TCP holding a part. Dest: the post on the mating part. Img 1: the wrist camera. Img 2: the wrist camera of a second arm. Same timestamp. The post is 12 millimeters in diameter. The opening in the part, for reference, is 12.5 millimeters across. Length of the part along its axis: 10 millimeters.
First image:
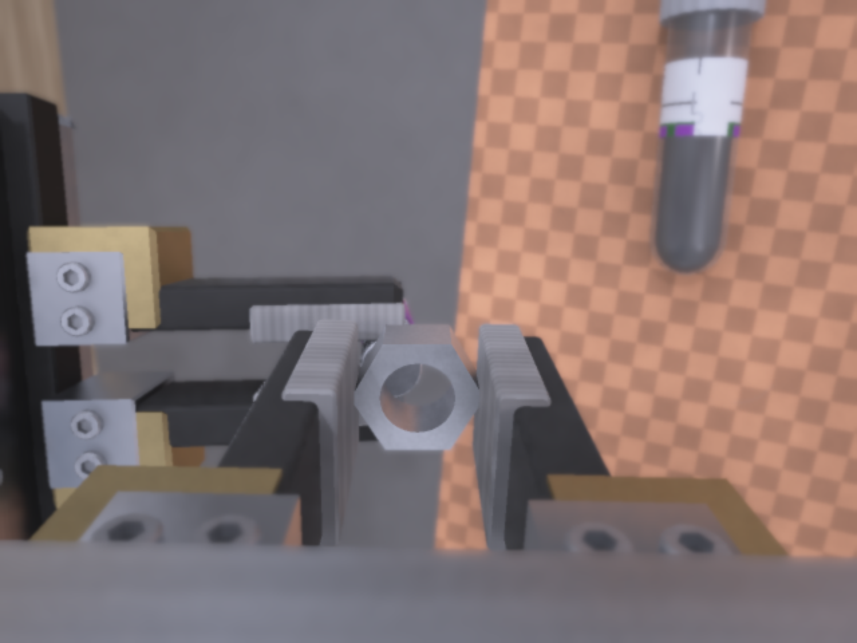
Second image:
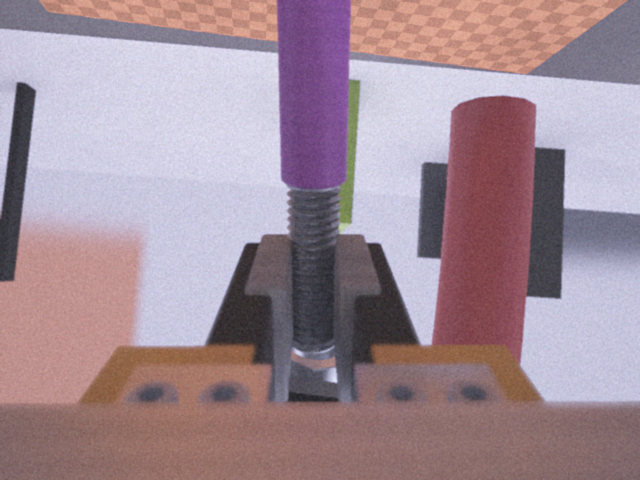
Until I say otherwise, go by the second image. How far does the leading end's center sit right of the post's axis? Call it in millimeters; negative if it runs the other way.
-0.2
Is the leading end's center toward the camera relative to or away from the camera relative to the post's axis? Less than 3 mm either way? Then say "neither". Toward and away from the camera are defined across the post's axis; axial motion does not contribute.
Away
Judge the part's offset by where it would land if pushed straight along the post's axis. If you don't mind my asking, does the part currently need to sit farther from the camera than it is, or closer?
closer
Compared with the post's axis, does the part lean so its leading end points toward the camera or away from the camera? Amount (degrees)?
4° away
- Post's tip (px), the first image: (391, 368)
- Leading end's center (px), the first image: (418, 374)
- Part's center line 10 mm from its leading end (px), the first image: (417, 398)
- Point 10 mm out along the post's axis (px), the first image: (392, 380)
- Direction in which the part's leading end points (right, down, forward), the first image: [-0.01, -0.32, 0.95]
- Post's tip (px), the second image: (313, 341)
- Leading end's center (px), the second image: (312, 347)
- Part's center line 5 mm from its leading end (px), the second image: (309, 364)
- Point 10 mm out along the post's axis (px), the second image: (313, 375)
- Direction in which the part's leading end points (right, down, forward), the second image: [0.18, -0.95, -0.27]
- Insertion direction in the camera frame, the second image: [0.01, -0.94, -0.35]
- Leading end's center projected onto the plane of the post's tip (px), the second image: (312, 331)
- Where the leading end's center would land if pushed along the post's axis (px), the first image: (416, 368)
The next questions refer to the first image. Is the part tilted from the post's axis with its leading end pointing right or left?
Right
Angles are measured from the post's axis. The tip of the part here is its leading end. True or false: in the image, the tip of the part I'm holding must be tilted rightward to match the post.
False
